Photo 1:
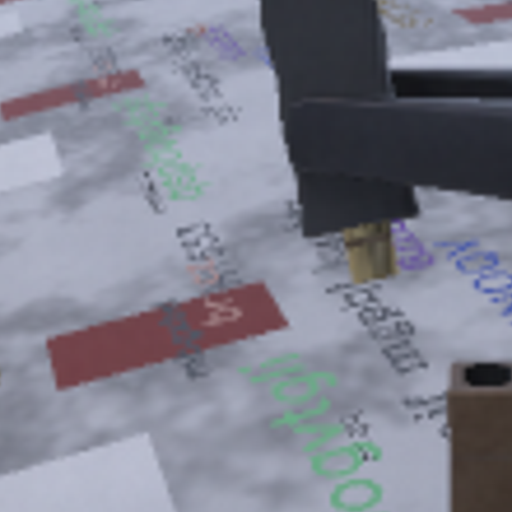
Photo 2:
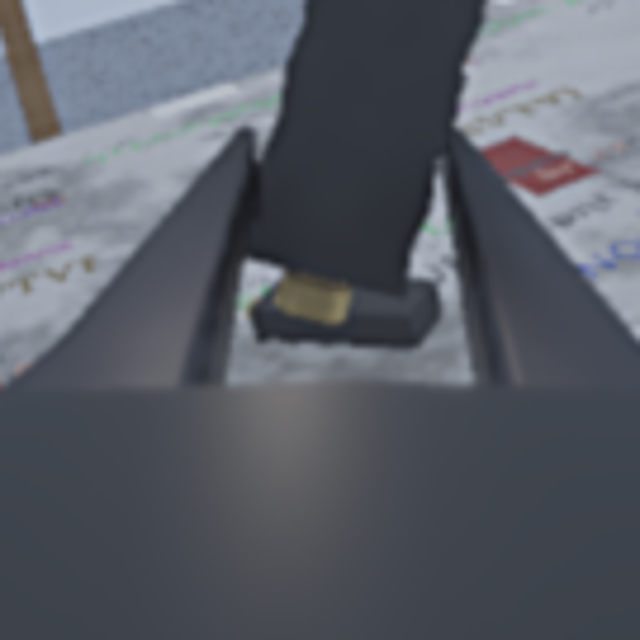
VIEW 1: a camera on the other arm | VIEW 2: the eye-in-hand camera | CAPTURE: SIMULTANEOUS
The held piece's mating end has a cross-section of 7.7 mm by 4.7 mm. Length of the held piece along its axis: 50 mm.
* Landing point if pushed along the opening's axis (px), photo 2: [302, 388]
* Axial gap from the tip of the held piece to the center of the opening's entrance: 10 mm
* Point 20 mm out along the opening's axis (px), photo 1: [486, 180]
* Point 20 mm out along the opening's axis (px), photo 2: [305, 275]
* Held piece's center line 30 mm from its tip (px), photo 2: [380, 46]
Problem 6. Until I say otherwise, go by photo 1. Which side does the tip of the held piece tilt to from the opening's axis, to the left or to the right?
Right
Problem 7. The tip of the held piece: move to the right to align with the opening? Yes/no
Yes
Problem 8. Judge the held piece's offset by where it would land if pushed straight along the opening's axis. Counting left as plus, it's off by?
11 mm
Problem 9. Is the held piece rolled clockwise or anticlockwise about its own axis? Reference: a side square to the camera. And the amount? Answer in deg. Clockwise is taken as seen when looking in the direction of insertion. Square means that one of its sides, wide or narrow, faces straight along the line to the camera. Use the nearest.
Hard to tell from this view: probably between 9° clockwise and 20° anticlockwise. I'd look again from closer, or from another side.
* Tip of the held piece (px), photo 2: [308, 311]
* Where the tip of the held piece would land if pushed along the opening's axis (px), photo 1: [380, 375]
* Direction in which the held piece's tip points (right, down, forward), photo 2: [-0.25, 0.97, 0.08]
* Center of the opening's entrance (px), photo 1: [487, 374]
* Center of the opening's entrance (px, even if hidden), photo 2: [292, 443]
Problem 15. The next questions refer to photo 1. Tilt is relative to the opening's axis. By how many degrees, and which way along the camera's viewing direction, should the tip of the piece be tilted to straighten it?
10° away from the camera
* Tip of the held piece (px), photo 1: [376, 278]
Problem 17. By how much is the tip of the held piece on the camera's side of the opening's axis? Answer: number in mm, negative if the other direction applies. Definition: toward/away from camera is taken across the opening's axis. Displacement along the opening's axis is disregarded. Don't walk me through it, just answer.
-1
